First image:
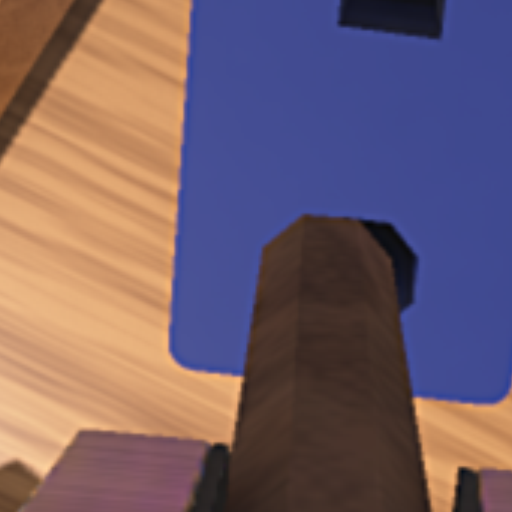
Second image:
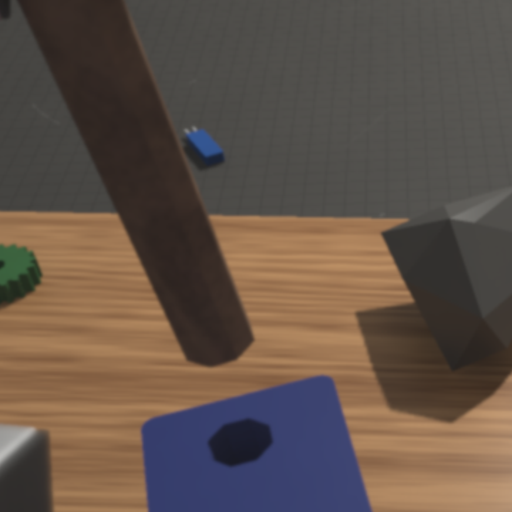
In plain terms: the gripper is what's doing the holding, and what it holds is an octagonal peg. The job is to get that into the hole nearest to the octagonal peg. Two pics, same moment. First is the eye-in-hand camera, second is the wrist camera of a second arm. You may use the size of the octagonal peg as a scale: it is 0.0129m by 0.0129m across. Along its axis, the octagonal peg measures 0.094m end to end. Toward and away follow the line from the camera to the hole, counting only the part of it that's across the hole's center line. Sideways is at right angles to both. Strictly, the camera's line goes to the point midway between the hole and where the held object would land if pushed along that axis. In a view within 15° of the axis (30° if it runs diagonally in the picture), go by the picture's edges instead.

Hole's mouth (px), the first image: [361, 274]
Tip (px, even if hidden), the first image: [324, 277]
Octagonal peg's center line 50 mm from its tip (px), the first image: [325, 456]
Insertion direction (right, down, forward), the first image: [-0.03, -0.39, 0.92]
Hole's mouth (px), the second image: [240, 442]
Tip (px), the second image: [220, 344]
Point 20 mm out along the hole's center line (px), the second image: [214, 371]
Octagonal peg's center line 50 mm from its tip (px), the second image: [112, 92]
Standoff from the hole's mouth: 32.0 mm
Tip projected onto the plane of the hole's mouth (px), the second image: [262, 462]
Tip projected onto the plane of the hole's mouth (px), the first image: [338, 206]
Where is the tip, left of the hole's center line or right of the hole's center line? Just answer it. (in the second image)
Right
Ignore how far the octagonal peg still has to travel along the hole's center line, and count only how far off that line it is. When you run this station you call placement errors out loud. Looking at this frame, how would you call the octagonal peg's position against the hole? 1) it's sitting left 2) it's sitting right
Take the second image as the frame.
2
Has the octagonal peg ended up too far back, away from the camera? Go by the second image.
No
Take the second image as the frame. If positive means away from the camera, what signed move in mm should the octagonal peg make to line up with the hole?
+8.3 mm
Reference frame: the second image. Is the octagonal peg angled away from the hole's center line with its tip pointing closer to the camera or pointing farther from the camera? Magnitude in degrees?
Farther, 1°
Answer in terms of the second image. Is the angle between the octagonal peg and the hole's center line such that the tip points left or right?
Right
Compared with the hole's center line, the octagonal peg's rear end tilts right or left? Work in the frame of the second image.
Left
